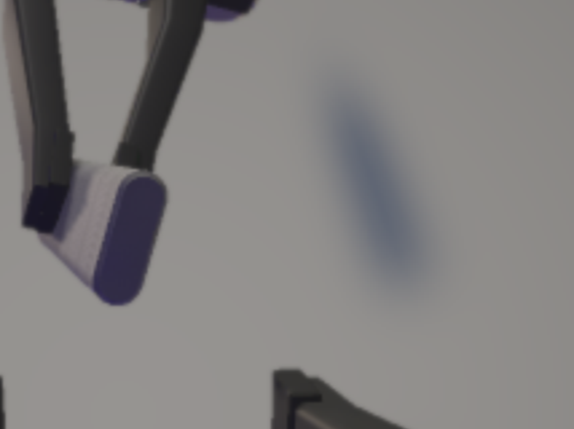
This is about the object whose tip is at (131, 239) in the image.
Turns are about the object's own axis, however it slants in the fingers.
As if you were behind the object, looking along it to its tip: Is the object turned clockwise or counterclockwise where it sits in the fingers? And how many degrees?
4.4° counterclockwise
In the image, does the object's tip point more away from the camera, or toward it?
Toward
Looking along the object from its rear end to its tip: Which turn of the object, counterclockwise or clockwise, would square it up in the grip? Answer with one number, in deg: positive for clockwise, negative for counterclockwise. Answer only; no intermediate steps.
4.4
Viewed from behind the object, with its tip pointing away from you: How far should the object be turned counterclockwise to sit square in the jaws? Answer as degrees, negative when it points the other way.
-4.4
